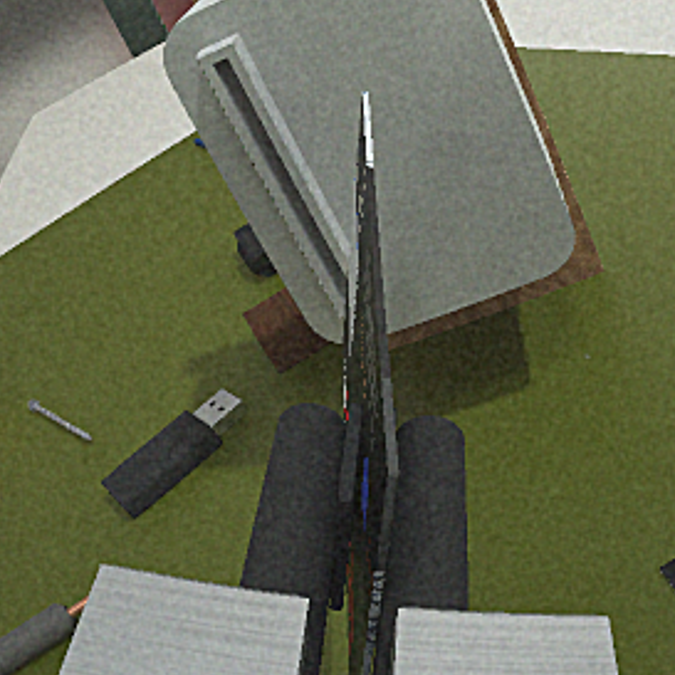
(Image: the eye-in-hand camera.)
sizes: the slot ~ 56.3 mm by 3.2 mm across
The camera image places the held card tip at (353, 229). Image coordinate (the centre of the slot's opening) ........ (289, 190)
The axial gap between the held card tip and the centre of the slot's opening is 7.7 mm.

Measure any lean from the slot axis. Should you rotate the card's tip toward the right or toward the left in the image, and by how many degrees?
Toward the right, 5°
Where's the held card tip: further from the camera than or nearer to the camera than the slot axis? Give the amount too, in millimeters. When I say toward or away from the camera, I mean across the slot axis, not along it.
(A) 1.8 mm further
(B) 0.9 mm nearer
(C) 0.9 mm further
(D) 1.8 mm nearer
C
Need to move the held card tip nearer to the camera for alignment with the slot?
yes
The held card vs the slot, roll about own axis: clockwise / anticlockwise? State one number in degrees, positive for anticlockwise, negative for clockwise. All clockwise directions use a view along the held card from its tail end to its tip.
-29
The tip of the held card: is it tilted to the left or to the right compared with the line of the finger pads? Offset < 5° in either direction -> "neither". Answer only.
left
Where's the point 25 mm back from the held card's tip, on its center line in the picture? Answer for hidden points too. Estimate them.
(356, 309)
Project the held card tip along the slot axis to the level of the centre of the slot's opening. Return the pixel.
(356, 209)
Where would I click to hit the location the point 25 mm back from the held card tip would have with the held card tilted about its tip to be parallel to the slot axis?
(343, 305)
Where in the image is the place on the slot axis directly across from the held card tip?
(283, 209)
